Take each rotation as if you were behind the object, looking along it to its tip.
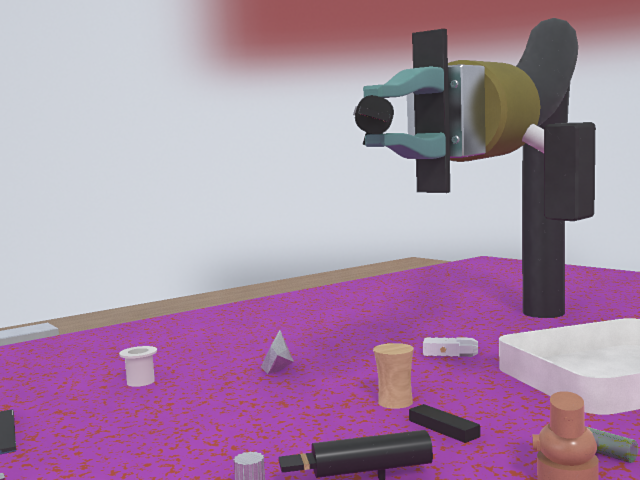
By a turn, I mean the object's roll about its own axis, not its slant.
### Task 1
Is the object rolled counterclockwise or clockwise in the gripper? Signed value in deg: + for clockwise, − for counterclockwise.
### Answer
-19.0
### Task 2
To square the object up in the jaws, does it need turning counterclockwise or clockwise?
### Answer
clockwise
